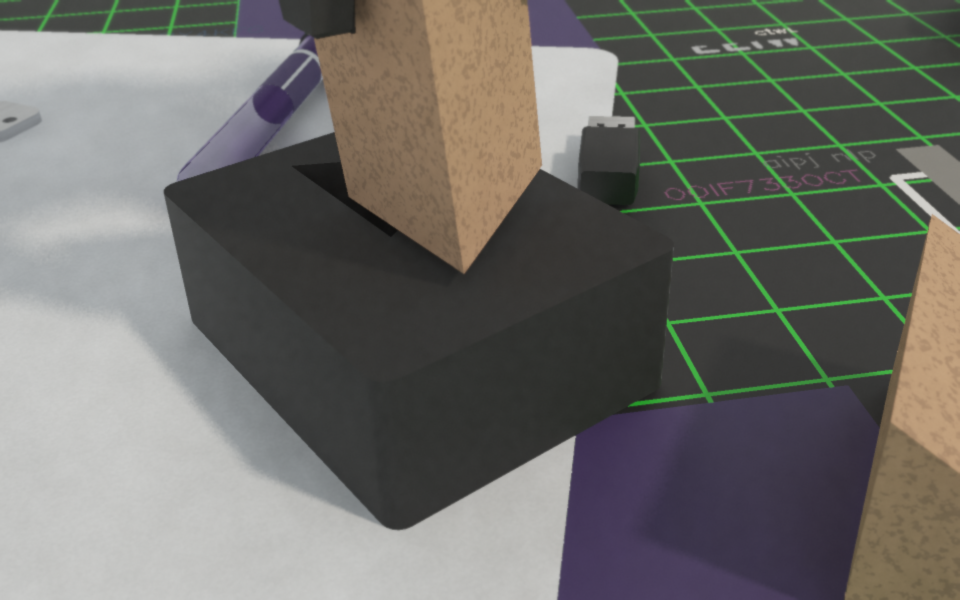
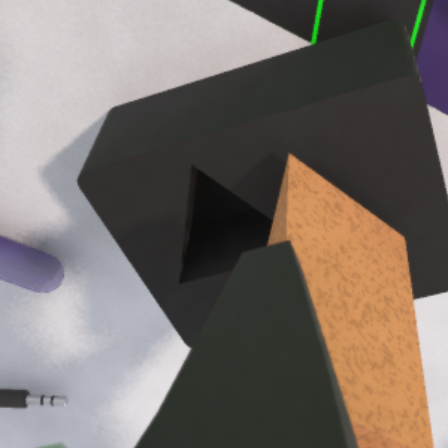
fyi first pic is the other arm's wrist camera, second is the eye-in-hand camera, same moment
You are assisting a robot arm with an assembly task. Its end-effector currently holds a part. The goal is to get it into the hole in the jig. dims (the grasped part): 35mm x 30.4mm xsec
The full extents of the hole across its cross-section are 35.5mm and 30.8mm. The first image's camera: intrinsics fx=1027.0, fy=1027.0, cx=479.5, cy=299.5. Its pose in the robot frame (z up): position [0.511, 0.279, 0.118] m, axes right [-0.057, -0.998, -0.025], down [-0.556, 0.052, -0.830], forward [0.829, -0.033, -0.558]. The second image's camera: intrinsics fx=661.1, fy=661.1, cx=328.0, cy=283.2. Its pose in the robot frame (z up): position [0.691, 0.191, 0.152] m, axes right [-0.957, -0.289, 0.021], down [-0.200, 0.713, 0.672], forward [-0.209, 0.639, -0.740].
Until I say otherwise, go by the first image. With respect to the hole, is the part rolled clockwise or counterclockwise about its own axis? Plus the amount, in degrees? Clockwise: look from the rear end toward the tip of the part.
0°
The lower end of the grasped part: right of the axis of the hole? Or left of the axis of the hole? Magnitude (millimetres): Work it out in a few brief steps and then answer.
Tip at (451, 208), hole at (385, 182)
Gap along the axis ≈ 3.8 mm
Pushed straight in, it lands at (452, 228)
Its miss has a component of 63.9 px right
Scale that way ≈ 5.56 px/mm
Offset = 63.9 / 5.56 = 11.5 mm
Answer: 11.5 mm right
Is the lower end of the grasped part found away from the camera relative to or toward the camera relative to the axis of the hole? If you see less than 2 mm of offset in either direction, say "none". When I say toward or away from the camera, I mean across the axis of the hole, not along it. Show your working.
The first image: tip at (451, 208), hole at (385, 182)
The second image: tip at (318, 223), hole at (228, 235)
Let g be the gap along the axis, d the offset away from the first image's camera, and s the offset to the right in the first image
s ≈ 11.5 mm
In the first image it looks -5.3 mm out along the axis: 0.89 g + 0.46 d - 0.02 s = -5.3
In the second image it looks 19.3 mm across the axis (right is positive): -1.0 d + 0.05 s = 19.3
Solving: g = 4.0 mm, d = -18.7 mm
Answer: Toward
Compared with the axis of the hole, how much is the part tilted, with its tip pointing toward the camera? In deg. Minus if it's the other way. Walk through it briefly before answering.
If it were straight, the part would be seen about 61° from end-on
It's seen about 60° from end-on
Its rear end leans 61 - 60 = 1° toward the camera, so its tip points away from the camera
Answer: -1
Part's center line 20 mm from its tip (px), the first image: (434, 101)
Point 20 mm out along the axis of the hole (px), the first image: (376, 81)
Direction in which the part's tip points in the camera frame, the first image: [0.12, 0.81, 0.58]
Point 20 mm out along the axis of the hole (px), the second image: (220, 294)
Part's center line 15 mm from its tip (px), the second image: (319, 272)
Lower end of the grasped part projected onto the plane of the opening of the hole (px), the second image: (318, 213)
